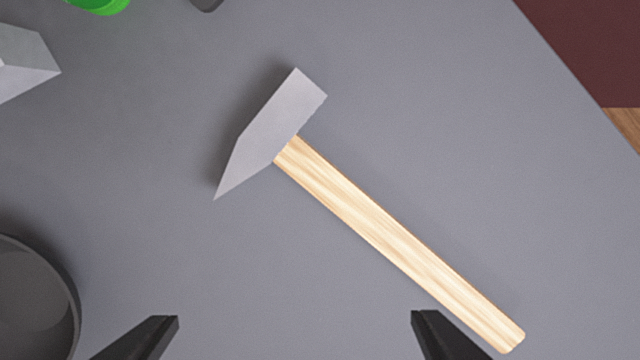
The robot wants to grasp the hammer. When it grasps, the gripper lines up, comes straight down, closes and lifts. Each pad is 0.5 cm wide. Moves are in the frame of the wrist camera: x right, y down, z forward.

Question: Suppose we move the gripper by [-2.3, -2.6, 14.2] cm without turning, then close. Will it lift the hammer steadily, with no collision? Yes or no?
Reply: No

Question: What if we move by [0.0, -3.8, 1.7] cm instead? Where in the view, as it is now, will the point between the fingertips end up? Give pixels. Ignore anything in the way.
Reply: [297, 192]
